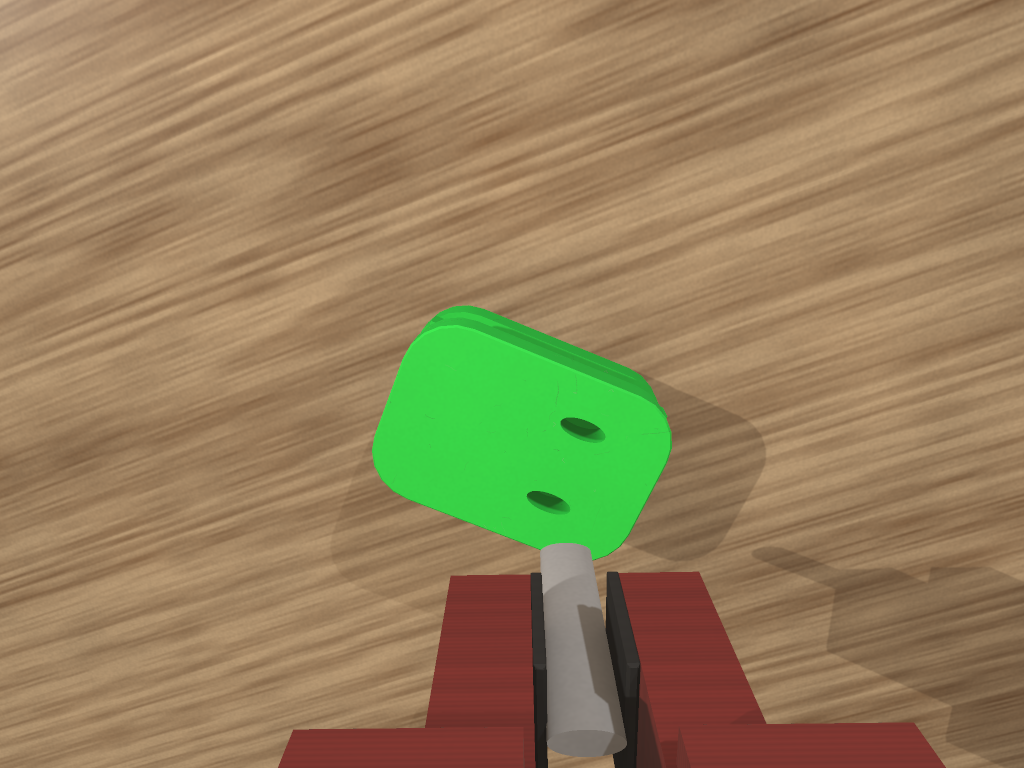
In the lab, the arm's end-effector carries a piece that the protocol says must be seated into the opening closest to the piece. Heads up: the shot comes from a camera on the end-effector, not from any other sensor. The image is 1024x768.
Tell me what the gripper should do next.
Tilt the piece's back end 4° to the far side, pivoting on its leading end. Roll it 23° clockwise, as seen from its back end. Move the piece 2.9 mm left. Then push it straight in.

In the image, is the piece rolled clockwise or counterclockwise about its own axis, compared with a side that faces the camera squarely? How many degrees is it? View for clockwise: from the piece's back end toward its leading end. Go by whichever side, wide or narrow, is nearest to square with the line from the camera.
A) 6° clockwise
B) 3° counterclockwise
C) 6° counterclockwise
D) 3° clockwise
A

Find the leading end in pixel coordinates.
[565, 552]

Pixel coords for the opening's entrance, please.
[548, 502]

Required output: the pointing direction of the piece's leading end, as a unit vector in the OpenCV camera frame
[0.02, -0.23, 0.97]

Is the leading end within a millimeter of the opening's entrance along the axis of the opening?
No

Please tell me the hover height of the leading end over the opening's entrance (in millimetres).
18.8 mm

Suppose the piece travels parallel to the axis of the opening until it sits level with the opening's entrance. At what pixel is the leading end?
[562, 501]

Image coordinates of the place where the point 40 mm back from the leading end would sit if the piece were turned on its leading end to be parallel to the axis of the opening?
[575, 738]
